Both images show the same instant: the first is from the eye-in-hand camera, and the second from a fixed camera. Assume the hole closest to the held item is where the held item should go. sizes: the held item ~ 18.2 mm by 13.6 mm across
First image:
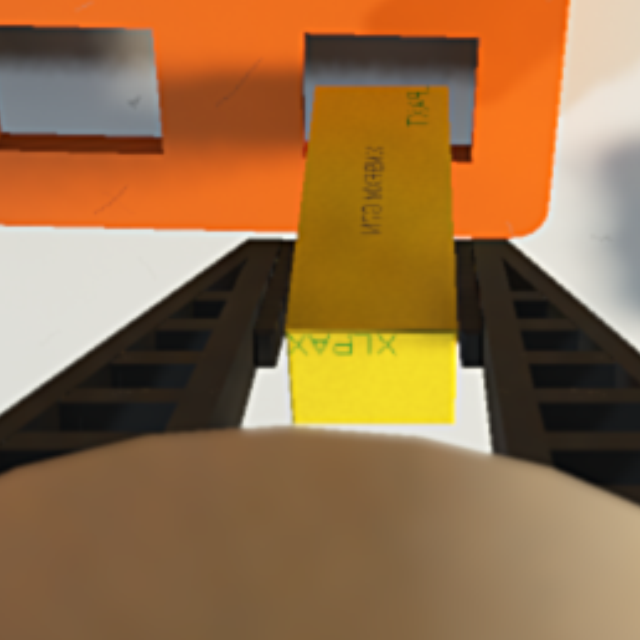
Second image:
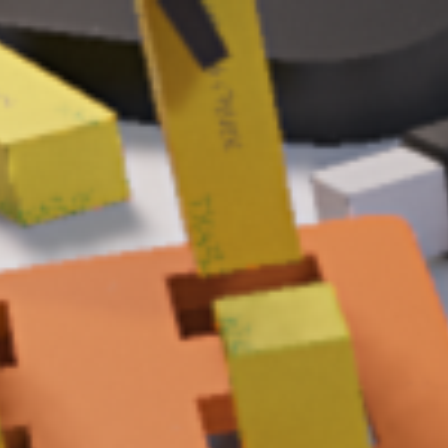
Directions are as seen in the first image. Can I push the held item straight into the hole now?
Yes. It's lined up and straight, so push it straight in.
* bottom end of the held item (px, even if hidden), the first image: (382, 127)
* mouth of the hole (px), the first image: (388, 99)
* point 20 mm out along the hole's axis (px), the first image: (386, 174)
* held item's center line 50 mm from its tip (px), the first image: (373, 357)
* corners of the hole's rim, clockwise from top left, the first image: (300, 32), (479, 37), (472, 162), (303, 158)
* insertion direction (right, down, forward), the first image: [0.00, -0.58, 0.81]
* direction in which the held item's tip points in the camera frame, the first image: [0.00, -0.58, 0.81]
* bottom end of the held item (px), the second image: (243, 246)
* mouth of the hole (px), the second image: (249, 295)
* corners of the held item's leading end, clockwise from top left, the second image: (186, 233), (282, 217), (300, 260), (202, 276)
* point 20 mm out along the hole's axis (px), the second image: (220, 153)
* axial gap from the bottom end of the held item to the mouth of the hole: 7.2 mm
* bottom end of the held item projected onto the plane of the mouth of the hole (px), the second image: (253, 297)
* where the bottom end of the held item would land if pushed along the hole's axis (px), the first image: (383, 102)

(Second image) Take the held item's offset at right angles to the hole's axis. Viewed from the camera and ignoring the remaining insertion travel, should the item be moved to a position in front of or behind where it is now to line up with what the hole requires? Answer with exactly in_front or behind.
behind

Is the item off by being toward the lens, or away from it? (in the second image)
Toward the lens, 0.8 mm.
